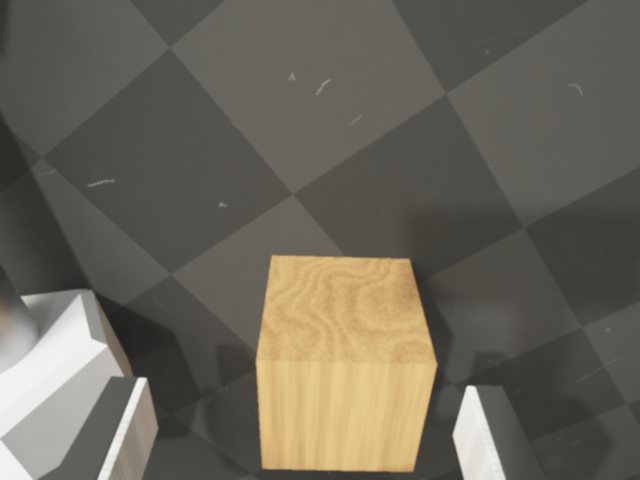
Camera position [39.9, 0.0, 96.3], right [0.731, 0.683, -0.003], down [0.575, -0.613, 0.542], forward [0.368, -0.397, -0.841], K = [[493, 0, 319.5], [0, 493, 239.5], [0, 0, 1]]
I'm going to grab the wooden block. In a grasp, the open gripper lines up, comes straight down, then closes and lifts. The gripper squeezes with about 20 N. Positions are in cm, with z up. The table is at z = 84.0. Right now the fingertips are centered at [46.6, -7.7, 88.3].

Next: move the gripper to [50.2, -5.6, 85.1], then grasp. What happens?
A finger hits the wooden block on the way in.
